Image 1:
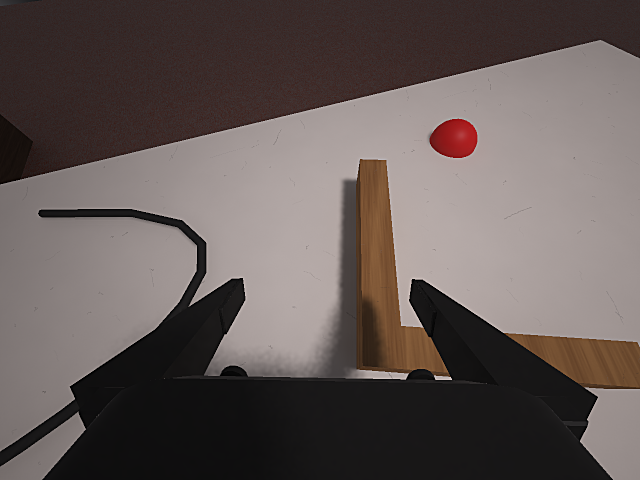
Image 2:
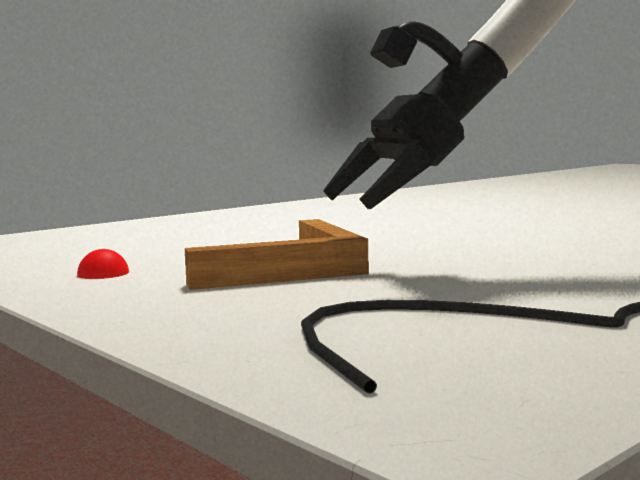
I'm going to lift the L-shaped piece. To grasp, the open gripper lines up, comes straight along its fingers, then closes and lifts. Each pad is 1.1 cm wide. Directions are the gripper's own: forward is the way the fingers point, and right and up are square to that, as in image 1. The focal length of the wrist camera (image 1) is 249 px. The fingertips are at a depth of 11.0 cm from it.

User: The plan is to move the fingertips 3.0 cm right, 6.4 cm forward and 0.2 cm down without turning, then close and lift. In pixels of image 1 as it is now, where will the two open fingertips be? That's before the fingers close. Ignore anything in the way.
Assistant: (317, 243) and (424, 244)

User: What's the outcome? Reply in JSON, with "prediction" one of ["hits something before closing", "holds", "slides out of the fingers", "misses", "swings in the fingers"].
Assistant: {"prediction": "holds"}

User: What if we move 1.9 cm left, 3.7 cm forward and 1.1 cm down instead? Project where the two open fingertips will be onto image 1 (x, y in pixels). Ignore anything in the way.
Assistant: (233, 272) and (355, 273)

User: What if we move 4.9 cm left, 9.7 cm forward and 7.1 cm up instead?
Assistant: (207, 131) and (309, 130)

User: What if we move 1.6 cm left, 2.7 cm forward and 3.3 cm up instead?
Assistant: (224, 203) and (368, 203)

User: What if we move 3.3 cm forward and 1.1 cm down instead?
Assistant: (264, 274) and (389, 275)

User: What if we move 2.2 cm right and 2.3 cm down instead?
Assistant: (296, 330) and (453, 332)

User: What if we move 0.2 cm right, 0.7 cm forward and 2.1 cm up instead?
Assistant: (249, 239) and (415, 240)

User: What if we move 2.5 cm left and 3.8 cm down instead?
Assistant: (203, 354) and (350, 356)

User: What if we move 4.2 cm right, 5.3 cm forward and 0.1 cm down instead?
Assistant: (335, 247) and (450, 248)
